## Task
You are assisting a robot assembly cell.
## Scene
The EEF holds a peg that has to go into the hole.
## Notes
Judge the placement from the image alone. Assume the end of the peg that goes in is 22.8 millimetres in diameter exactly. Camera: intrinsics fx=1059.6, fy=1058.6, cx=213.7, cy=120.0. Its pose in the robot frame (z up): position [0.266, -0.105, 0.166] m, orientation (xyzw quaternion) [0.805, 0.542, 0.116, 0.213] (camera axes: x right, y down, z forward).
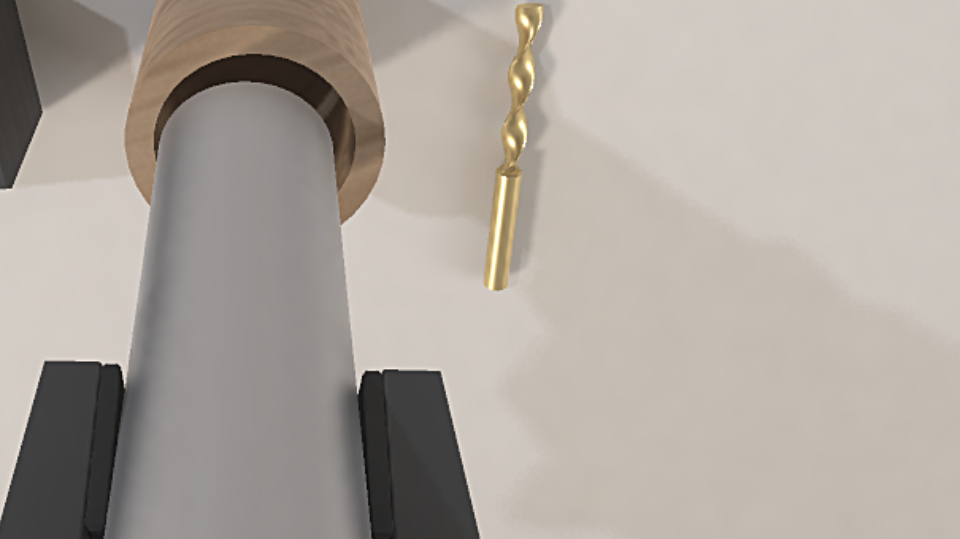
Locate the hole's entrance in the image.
(254, 145)
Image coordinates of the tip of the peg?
(245, 147)
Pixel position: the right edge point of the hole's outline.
(355, 149)
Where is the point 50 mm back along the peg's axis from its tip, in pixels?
(239, 456)
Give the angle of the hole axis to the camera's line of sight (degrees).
29°
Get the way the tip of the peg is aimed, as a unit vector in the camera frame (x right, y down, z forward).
[0.04, -0.55, 0.83]
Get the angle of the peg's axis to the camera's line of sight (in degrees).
35°
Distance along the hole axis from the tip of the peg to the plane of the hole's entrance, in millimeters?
2 mm
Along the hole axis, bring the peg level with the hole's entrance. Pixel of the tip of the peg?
(246, 139)
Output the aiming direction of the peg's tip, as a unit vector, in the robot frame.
[-0.09, 0.03, -1.00]
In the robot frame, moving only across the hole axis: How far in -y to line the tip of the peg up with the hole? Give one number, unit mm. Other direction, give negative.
-1
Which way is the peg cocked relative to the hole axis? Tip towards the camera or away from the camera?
towards
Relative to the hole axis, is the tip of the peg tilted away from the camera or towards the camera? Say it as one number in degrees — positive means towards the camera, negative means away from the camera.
6
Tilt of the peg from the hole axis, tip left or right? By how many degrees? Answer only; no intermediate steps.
left, 1°
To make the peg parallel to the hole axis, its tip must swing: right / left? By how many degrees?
right, 1°
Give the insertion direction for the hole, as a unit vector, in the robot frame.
[0.00, 0.00, -1.00]
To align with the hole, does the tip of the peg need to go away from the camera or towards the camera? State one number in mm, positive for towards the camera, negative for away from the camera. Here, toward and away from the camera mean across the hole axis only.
-1
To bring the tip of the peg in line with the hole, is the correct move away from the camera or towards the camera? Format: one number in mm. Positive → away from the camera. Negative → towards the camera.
1
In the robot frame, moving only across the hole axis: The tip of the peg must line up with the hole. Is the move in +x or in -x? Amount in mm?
+x, 1 mm
